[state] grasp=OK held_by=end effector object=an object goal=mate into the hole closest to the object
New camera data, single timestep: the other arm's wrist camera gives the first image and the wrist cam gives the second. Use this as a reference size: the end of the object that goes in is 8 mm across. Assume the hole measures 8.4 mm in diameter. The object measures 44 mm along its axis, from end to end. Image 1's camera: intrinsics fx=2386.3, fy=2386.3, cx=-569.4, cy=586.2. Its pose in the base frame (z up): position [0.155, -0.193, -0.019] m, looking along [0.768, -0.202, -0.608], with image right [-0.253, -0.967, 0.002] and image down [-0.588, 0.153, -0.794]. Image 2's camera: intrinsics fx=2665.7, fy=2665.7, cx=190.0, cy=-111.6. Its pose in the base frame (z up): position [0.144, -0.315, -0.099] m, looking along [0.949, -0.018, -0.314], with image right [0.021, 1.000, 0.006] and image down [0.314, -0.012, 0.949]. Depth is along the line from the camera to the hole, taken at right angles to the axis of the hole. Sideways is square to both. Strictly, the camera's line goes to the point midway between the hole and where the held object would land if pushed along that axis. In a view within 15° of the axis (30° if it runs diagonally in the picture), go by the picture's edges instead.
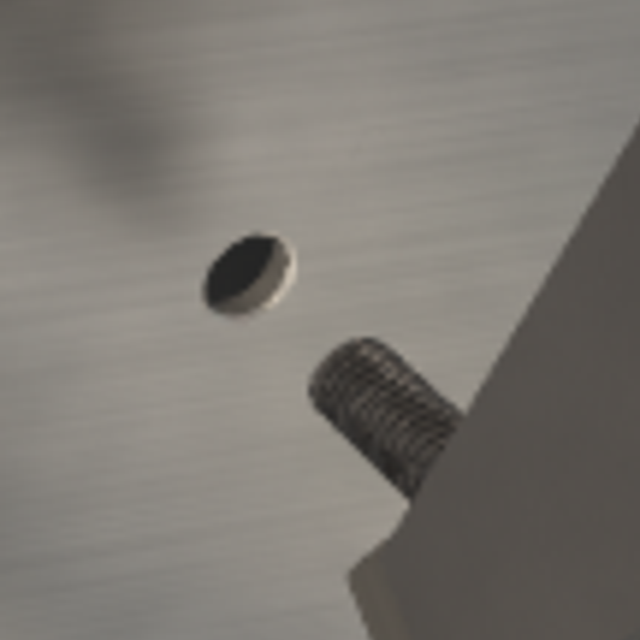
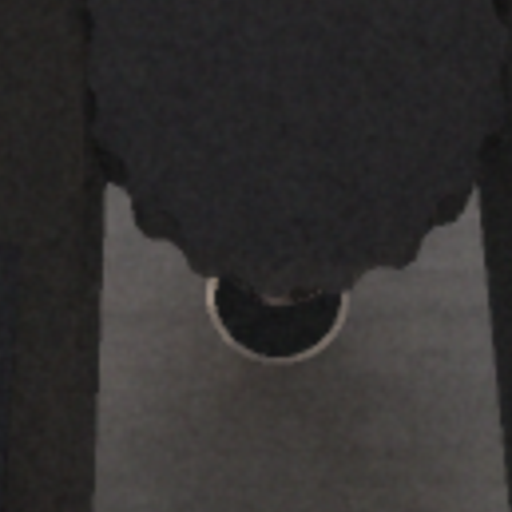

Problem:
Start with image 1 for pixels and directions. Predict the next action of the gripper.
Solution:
It's lined up and straight, so push it straight in.
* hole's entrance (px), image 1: [249, 278]
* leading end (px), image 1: [348, 374]
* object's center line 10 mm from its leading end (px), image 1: [414, 437]
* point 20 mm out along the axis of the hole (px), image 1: [371, 394]
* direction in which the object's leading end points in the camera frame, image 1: [-0.25, -0.59, 0.77]
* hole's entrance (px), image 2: [278, 291]
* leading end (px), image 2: [280, 241]
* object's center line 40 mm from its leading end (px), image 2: [293, 77]
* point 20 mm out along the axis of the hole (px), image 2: [281, 233]
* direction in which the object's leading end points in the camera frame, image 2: [0.02, 0.31, 0.95]
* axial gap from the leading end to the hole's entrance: 16.5 mm
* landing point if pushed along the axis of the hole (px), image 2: [277, 288]
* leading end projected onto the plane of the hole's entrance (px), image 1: [249, 280]
